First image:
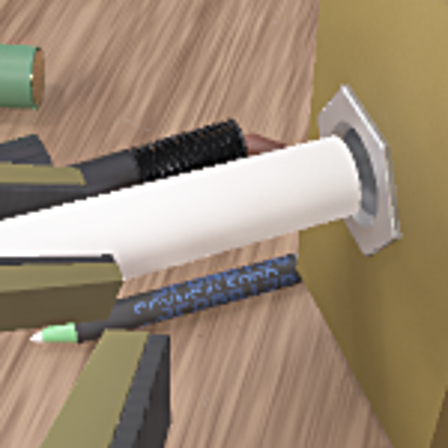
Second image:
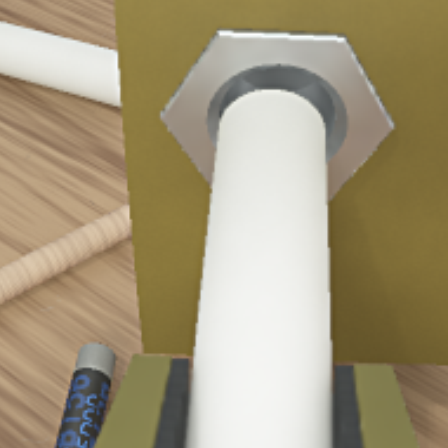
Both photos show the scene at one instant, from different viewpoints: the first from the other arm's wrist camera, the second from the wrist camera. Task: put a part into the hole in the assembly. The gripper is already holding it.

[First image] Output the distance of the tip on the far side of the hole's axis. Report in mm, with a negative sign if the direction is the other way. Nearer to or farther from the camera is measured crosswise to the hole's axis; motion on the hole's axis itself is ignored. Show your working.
The first image: tip at [342, 175], hole at [353, 174]
The second image: tip at [271, 133], hole at [277, 123]
Let g be the gap along the axis, d the offset away from the first image's camera, and s the offset downward in the first image
s ≈ -0.3 mm
In the first image it looks 2.2 mm out along the axis: 0.93 g + 0.36 d = 2.2
In the second image it looks -0.8 mm across the axis (right is positive): -0.66 d + 0.75 s = -0.8
Solving: g = 2.0 mm, d = 0.9 mm
So: +0.9
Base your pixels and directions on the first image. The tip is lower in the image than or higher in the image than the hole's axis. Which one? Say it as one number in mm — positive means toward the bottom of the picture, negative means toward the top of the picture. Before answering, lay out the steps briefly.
Tip at [342, 175], hole at [353, 174]
Gap along the axis ≈ 2.1 mm
Pushed straight in, it lands at [351, 173]
Its miss has a component of 1.4 px toward the top of the picture
Scale that way ≈ 4.68 px/mm
Offset = 1.4 / 4.68 = 0.3 mm
So: -0.3
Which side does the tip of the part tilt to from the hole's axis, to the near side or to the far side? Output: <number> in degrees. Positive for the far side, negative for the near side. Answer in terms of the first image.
0
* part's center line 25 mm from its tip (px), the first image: [232, 205]
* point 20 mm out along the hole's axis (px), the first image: [266, 197]
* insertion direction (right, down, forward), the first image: [0.90, -0.25, 0.35]
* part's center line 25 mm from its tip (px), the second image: [267, 238]
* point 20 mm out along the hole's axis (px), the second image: [274, 203]
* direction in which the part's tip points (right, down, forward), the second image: [0.02, -0.68, 0.73]
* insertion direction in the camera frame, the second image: [0.02, -0.68, 0.73]
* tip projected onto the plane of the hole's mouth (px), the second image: [272, 125]
